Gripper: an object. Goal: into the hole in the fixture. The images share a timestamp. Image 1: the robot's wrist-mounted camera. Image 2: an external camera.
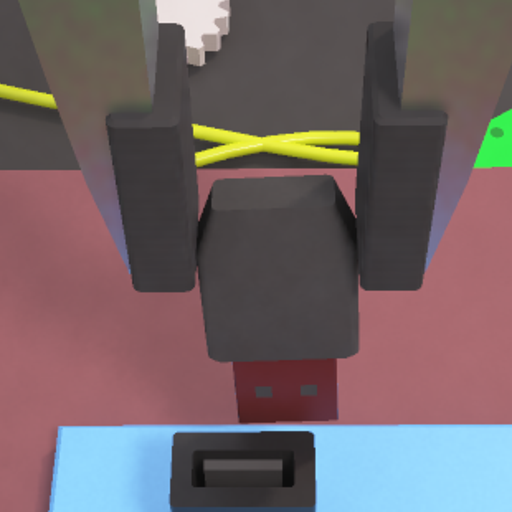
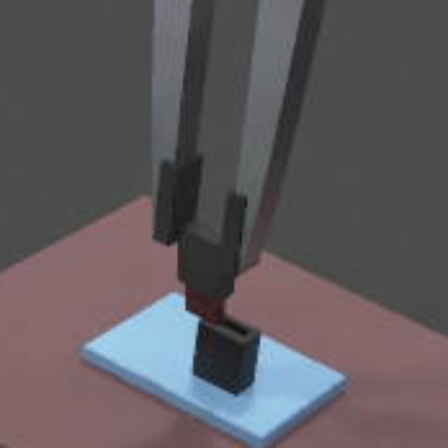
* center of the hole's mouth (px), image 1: [243, 468]
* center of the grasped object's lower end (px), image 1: [288, 409]
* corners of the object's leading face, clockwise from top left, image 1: [239, 396], [337, 393], [338, 421], [238, 424]
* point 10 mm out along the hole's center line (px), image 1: [241, 429]
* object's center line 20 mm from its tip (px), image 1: [280, 288]
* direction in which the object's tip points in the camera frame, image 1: [0.06, 0.77, 0.64]
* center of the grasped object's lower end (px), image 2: [205, 315]
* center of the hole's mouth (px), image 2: [229, 326]
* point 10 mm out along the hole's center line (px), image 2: [233, 298]
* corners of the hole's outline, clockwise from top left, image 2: [208, 321], [218, 315], [250, 331], [241, 337]
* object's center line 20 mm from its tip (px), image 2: [206, 266]
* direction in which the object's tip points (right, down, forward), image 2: [-0.06, 0.72, 0.69]
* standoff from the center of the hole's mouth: 0.0041 m
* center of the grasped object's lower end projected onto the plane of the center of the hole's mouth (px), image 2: [203, 326]
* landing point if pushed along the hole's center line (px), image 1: [288, 425]
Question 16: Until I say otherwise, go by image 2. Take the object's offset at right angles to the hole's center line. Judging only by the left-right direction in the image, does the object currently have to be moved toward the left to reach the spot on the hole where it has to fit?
No
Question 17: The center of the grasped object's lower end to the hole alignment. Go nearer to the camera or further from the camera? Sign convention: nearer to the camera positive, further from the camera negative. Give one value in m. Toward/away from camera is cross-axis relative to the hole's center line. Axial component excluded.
-0.0020
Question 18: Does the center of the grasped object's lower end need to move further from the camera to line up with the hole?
yes
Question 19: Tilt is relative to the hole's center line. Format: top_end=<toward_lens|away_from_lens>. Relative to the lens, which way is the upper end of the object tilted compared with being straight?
top_end=toward_lens
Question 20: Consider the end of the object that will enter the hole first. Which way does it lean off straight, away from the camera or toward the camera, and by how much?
Away from the camera, 12°
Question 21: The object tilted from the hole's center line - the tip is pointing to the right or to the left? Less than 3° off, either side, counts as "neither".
right
